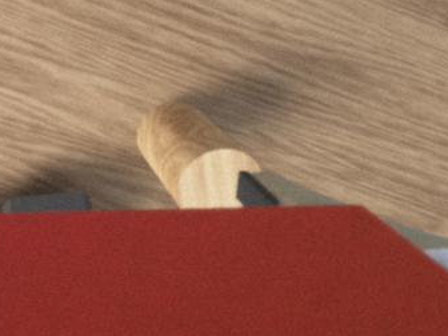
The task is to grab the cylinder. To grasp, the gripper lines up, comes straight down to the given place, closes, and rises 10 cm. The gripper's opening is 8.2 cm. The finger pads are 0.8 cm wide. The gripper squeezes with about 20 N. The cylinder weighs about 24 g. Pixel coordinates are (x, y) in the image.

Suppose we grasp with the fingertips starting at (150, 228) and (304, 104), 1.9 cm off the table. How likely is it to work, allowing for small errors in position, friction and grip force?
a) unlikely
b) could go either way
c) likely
a
